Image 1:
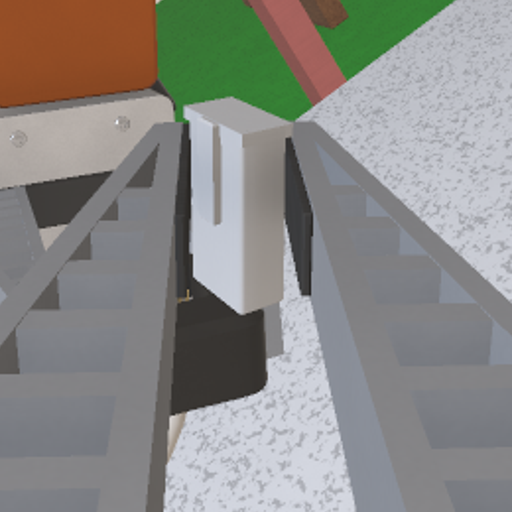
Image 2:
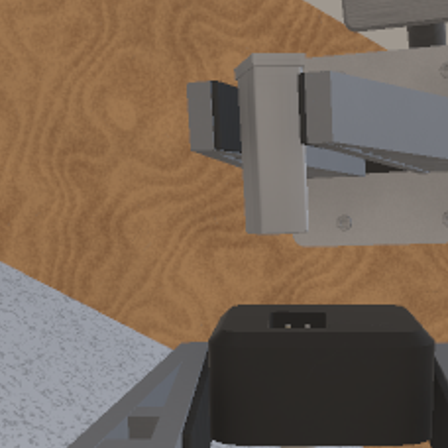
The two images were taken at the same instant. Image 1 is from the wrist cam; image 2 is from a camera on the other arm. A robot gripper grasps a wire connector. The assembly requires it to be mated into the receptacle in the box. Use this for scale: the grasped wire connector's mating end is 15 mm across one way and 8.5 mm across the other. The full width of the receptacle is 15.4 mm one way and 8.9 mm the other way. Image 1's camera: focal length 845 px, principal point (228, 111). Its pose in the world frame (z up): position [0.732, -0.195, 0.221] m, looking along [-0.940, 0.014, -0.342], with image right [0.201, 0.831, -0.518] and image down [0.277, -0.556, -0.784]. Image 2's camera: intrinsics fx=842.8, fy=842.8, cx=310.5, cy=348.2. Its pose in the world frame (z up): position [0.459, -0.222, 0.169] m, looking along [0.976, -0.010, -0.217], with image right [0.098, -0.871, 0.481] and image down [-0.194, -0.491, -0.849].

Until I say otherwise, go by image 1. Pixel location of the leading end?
(236, 288)

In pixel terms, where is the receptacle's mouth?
(176, 281)

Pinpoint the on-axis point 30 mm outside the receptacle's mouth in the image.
(164, 136)

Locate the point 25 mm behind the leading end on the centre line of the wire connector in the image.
(236, 144)

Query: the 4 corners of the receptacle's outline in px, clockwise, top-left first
(145, 269), (187, 260), (210, 295), (164, 305)

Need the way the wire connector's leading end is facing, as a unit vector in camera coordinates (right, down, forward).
[0.00, 0.95, 0.30]

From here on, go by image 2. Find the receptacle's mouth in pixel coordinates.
(298, 319)

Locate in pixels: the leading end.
(276, 233)

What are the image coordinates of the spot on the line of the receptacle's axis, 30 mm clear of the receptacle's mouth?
(298, 115)

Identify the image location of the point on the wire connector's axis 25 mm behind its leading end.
(269, 89)

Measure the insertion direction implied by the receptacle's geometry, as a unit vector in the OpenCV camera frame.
[0.00, 0.98, 0.20]

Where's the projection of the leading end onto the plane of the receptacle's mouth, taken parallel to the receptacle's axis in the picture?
(276, 295)

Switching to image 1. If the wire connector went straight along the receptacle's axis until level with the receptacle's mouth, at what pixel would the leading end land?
(240, 349)

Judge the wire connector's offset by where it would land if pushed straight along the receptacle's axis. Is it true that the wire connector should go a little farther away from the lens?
Yes

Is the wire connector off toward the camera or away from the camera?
toward the camera

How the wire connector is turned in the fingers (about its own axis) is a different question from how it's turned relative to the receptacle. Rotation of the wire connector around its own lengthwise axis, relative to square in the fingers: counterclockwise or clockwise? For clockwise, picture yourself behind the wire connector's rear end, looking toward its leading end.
counterclockwise

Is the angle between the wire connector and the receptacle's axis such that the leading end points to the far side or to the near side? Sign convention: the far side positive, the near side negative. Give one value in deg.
+1

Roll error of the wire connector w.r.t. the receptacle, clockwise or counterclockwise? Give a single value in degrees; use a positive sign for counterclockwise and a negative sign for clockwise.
+15

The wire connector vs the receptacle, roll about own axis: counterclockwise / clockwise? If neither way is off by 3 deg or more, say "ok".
counterclockwise

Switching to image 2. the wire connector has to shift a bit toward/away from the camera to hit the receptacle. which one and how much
toward, 27.1 mm

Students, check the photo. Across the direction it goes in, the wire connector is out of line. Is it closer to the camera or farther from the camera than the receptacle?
Farther
